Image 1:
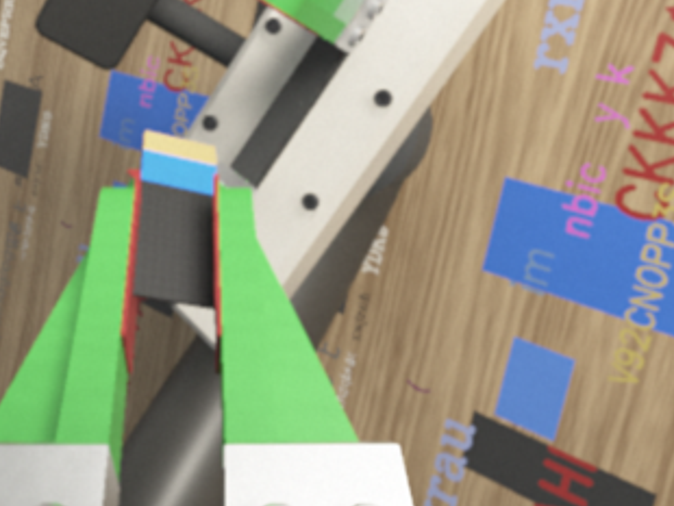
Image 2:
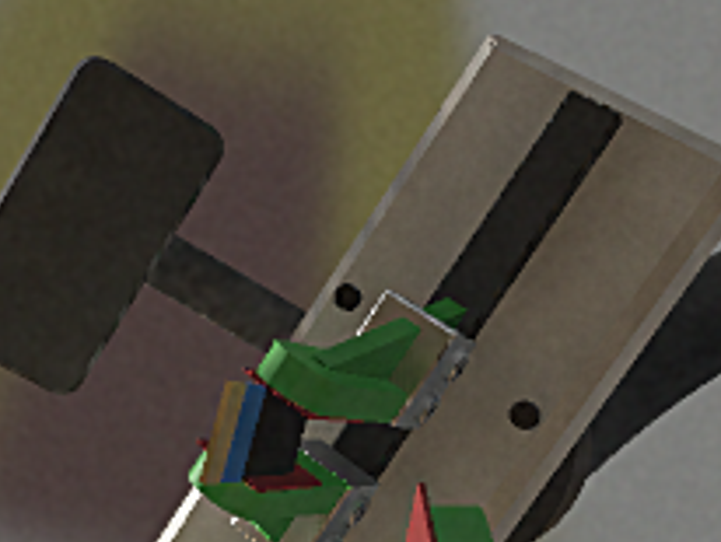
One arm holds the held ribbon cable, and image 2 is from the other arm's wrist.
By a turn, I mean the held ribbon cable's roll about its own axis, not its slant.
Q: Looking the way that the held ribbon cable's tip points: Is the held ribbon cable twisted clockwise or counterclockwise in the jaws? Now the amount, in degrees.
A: clockwise, 19°
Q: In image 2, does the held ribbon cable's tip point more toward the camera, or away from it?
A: toward
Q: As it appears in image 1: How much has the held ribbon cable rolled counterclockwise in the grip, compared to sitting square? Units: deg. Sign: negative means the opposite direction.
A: -19
